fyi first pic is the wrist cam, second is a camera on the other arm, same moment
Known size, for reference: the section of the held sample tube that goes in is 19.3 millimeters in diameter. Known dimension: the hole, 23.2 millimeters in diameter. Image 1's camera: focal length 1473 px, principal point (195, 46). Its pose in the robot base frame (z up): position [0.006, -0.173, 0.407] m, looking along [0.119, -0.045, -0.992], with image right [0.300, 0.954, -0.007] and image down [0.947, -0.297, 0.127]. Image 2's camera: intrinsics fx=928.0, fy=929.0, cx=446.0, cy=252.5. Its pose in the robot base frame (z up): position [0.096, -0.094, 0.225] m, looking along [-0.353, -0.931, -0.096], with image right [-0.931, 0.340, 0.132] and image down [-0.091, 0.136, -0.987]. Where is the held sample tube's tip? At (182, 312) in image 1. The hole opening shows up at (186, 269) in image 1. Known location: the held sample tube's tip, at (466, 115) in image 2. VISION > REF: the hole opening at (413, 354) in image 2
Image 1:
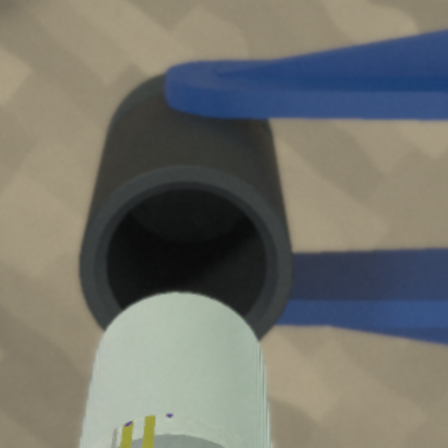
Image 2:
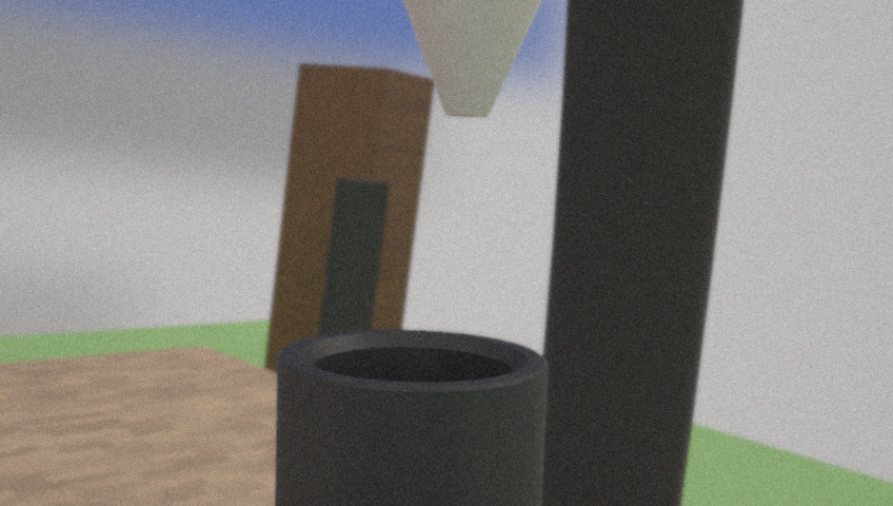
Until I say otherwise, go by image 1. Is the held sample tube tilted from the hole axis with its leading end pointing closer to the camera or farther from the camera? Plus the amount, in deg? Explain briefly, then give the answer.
If it were straight, the held sample tube would be seen about 23° from end-on
It's seen about 23° from end-on
Its back end leans 23 - 23 = 0°
=> 0 degrees

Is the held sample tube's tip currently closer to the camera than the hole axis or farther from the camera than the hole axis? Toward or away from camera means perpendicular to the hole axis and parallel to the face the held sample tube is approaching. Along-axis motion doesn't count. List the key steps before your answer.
Image 1: leading end at (182, 312), hole at (186, 269)
Image 2: leading end at (466, 115), hole at (413, 354)
Let g be the gap along the axis, d the offset away from image 1's camera, and s the offset to the right in image 1
s ≈ -0.4 mm
In image 1 it looks 5.3 mm out along the axis: 0.37 g + 0.93 d = 5.3
In image 2 it looks 26.8 mm out along the axis: 0.98 g - 0.21 s = 26.8
Solving: g = 27.3 mm, d = -5.1 mm
=> Closer

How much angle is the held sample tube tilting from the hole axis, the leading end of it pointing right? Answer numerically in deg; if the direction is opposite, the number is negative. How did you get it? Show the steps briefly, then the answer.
Leading end at (182, 312)
30 mm back along its center line: (176, 426)
If it were straight, that would be at (178, 427)
The difference has a component of 1.7 px left
At about 9.62 px/mm, that's 1.7 / 9.62 = 0.2 mm
Its back end leans asin(0.2 / 30) = 0° that way
=> 0

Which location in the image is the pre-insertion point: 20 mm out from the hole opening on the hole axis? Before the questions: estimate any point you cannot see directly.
(184, 326)

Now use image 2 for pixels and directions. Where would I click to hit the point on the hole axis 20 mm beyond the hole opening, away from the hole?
(418, 180)

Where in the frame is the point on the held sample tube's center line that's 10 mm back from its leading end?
(470, 25)

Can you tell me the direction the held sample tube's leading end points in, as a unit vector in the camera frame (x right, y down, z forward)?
[-0.04, 0.99, 0.10]

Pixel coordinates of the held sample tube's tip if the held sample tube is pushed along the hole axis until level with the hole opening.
(458, 355)

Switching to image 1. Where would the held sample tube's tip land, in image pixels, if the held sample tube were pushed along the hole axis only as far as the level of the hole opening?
(184, 235)
